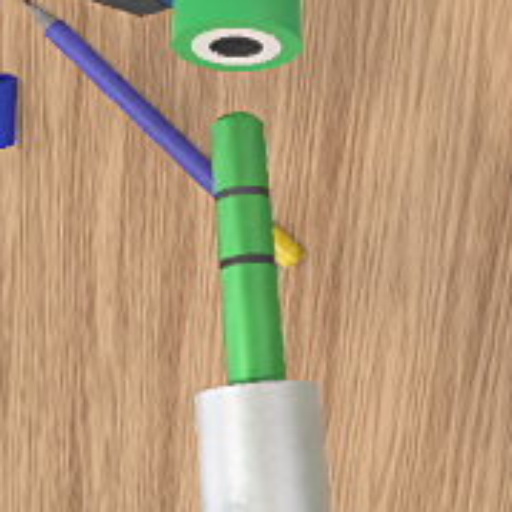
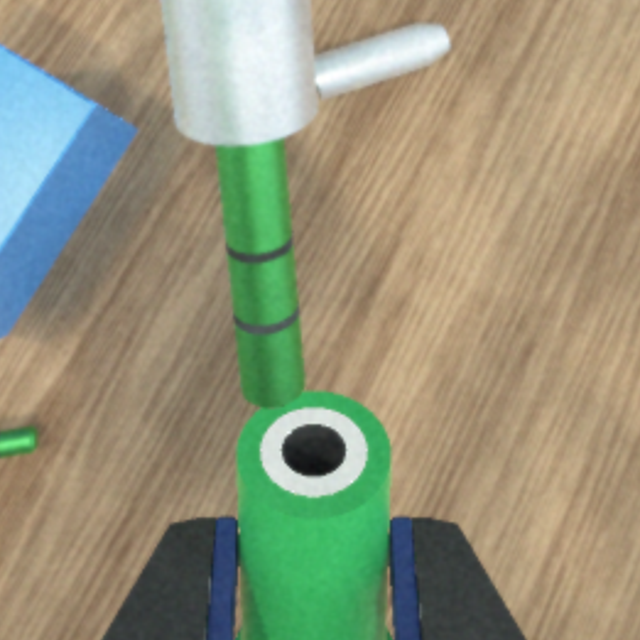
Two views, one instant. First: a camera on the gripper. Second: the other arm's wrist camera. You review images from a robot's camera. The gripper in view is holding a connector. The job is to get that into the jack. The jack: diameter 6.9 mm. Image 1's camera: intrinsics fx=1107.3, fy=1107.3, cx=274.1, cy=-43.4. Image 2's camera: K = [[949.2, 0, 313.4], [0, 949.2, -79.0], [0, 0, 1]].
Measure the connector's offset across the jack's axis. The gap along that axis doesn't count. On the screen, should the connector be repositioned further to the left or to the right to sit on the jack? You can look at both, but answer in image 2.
It should be repositioned further to the right.
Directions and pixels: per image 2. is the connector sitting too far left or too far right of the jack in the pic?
too far left
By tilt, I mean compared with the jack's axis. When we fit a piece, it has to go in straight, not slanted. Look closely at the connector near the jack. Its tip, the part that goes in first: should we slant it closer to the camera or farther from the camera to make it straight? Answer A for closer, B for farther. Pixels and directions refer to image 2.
B
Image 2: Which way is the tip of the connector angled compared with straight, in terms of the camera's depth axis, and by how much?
Toward the camera, 3°
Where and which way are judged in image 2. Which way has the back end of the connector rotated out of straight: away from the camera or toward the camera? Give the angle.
Away from the camera, 3°
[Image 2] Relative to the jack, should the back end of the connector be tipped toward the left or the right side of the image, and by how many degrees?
Toward the right side, 4 degrees
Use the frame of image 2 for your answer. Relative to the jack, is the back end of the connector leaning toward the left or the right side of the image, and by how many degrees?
Toward the left side, 4 degrees
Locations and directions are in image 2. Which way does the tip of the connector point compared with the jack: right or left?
Right
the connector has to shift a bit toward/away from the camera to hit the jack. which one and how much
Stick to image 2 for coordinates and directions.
away, 4.3 mm
